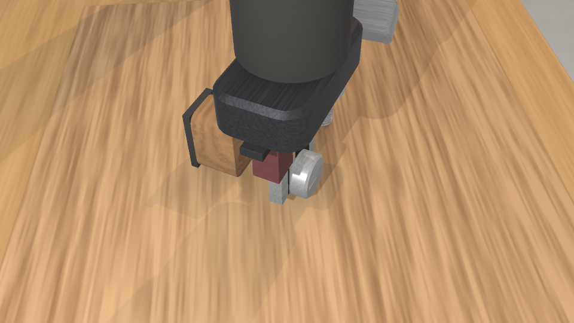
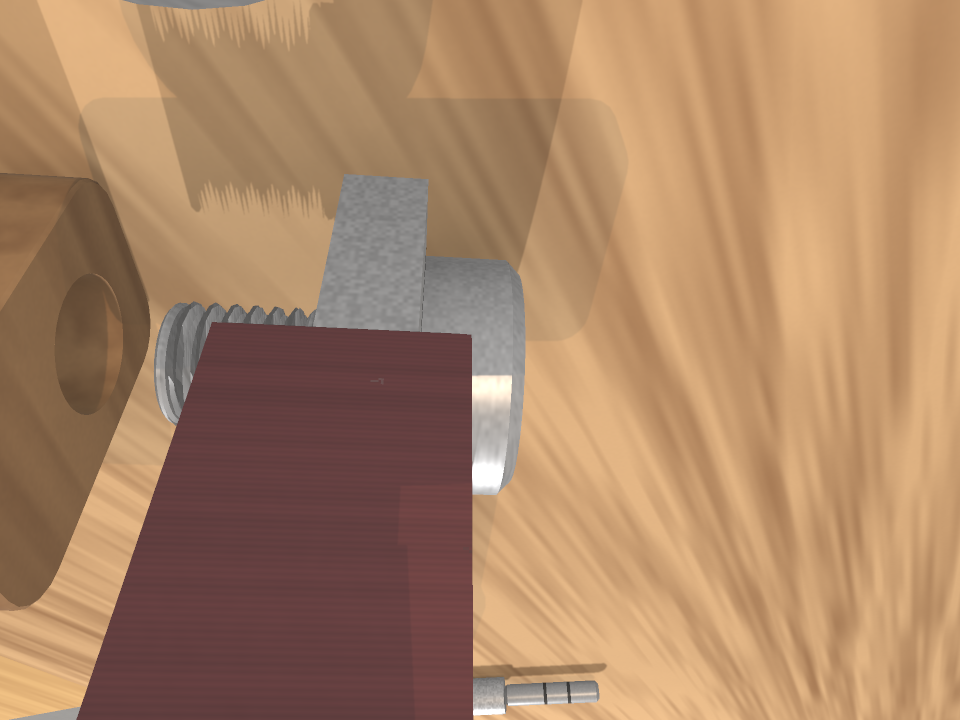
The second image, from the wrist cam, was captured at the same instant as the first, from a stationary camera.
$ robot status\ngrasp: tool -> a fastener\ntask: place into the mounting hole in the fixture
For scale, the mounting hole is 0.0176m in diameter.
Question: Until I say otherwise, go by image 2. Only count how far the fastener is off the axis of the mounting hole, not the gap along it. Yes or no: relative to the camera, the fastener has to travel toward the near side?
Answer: Yes
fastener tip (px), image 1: [256, 157]
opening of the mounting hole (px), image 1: [244, 151]
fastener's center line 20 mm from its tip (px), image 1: [283, 166]
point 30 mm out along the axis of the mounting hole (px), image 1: [285, 164]
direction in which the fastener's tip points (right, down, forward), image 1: [-0.90, -0.30, 0.30]
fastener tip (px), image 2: [176, 362]
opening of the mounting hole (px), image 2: [92, 344]
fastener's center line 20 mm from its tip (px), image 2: [335, 369]
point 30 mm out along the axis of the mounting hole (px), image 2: [335, 355]
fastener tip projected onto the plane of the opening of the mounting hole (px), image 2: [96, 359]
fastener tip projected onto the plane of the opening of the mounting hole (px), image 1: [243, 152]
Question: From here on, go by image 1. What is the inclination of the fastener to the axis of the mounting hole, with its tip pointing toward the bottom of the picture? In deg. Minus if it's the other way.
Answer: 0
